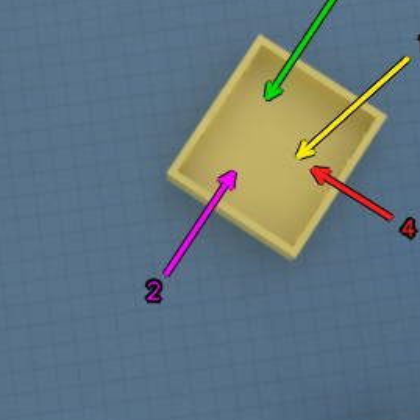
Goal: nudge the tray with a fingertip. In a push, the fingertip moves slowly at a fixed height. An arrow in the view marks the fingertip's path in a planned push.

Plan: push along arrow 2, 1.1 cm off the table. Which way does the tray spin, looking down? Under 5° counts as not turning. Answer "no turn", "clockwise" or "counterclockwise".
clockwise
